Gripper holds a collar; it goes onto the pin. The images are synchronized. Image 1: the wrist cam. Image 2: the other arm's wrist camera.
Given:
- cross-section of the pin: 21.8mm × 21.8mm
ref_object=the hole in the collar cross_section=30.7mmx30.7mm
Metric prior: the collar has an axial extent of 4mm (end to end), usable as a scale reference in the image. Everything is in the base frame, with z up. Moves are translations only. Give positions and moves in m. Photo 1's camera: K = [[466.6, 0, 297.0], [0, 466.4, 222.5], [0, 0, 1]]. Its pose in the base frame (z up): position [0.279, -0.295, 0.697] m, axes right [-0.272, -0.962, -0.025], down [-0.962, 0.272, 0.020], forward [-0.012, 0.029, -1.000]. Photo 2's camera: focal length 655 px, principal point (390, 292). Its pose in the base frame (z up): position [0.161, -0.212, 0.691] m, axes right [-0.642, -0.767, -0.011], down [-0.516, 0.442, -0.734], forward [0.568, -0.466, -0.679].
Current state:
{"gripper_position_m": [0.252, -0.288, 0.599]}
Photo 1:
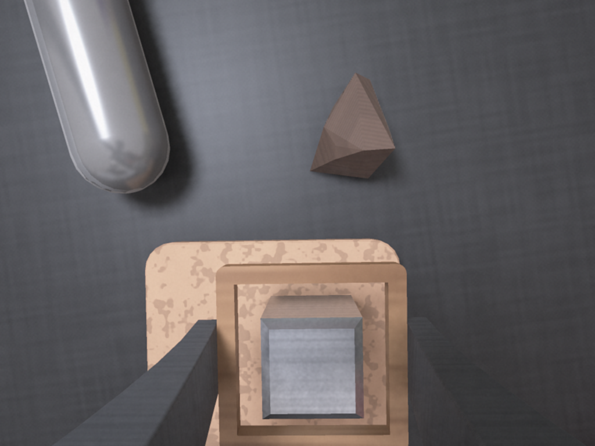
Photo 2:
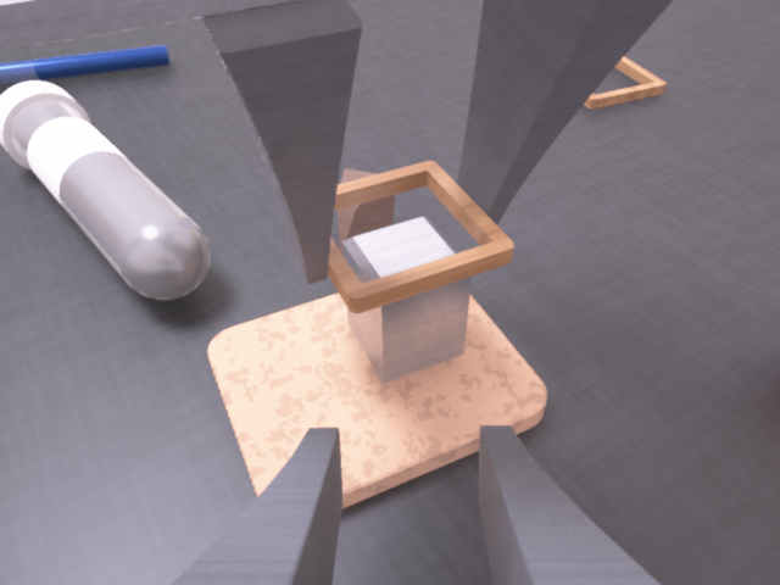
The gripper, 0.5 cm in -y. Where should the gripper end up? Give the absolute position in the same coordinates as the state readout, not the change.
[0.252, -0.293, 0.599]
